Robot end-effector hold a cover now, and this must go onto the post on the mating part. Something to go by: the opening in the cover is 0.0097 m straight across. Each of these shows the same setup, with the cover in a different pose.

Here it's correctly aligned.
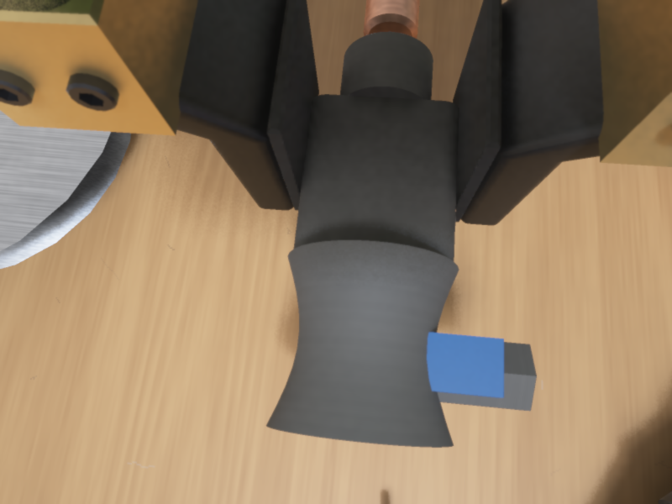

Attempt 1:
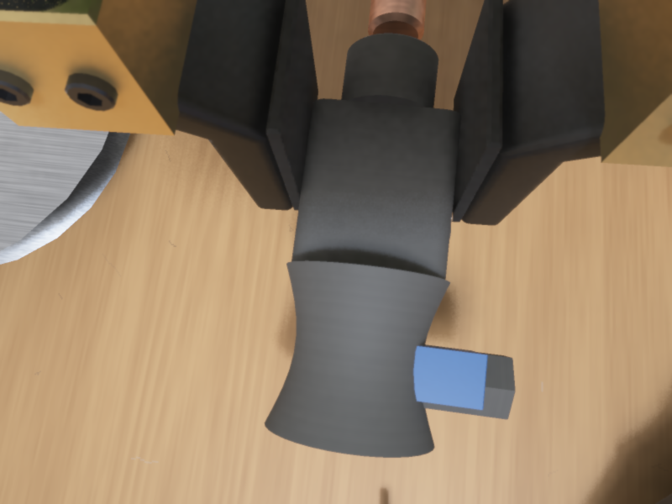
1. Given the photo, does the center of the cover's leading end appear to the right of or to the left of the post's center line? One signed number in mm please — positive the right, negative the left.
-0.1
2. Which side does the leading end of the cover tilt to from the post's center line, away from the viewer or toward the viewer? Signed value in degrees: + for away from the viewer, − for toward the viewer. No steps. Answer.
-5
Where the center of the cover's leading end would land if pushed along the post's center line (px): [394, 36]

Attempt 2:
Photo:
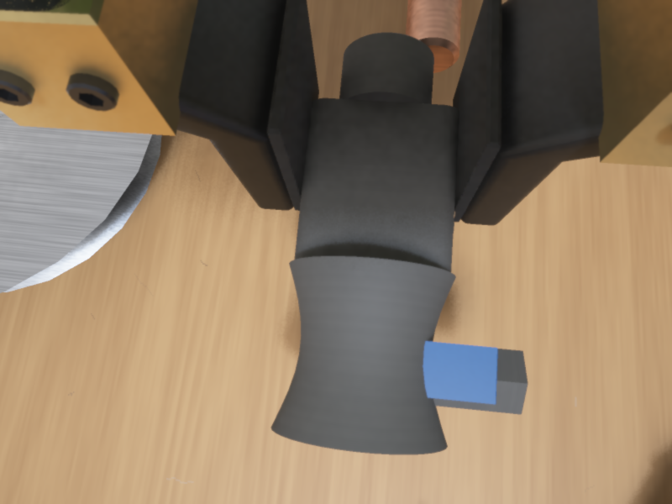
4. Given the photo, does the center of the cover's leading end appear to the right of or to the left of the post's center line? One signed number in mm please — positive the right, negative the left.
-6.9
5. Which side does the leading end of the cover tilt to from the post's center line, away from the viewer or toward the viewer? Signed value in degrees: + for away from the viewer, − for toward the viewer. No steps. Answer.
-4
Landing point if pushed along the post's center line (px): [389, 48]

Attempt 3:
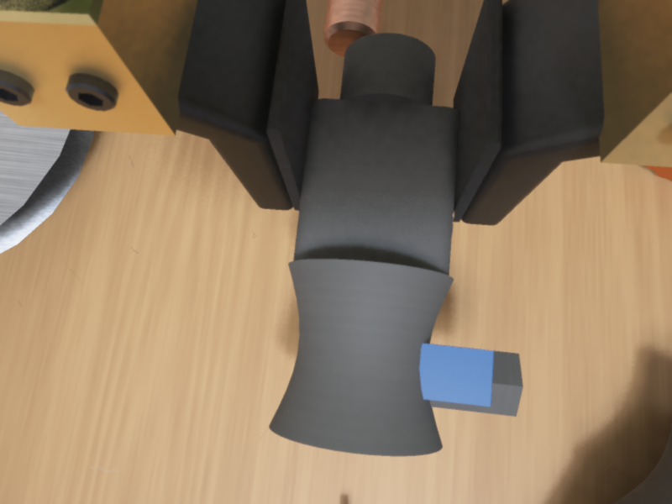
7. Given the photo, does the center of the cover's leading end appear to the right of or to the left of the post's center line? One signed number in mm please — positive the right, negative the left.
6.5
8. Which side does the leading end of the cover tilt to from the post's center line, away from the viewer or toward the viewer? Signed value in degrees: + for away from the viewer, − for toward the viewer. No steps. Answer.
-4
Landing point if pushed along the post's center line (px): [390, 47]
